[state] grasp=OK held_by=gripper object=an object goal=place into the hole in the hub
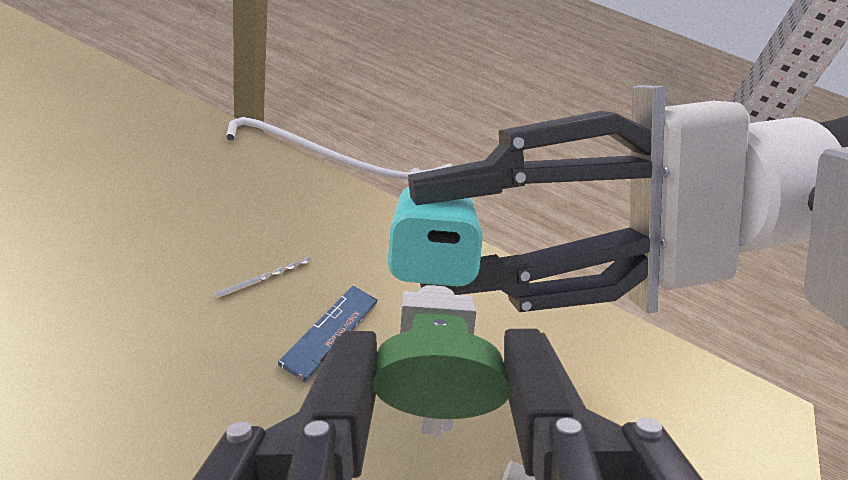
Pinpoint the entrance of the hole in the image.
[443, 237]

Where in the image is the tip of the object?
[435, 289]

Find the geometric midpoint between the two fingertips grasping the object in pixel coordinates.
[440, 356]

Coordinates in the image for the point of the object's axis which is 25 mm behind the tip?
[437, 318]

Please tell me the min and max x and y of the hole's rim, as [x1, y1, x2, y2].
[427, 230, 460, 243]

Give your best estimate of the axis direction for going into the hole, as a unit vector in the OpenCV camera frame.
[0.02, -0.28, 0.96]

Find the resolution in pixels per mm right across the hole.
2.5

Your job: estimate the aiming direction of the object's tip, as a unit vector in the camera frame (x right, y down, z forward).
[0.00, -0.29, 0.96]

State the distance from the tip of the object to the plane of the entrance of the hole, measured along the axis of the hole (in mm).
26.9

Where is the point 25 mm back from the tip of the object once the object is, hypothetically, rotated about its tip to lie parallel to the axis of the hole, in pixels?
[435, 318]

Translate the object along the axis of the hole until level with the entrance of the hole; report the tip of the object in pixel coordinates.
[435, 265]

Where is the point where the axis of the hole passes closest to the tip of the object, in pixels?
[444, 257]

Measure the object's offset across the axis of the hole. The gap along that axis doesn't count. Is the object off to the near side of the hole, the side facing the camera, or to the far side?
far

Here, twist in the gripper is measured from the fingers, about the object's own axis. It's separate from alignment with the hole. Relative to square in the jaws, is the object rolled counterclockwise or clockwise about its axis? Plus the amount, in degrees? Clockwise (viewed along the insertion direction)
6.0° clockwise

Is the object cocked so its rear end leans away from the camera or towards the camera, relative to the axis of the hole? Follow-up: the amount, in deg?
0.7° away

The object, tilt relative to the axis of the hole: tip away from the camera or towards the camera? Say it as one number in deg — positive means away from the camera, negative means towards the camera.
-0.7

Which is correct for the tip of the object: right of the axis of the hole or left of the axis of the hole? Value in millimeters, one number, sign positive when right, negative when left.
-3.7

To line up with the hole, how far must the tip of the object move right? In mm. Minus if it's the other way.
3.7
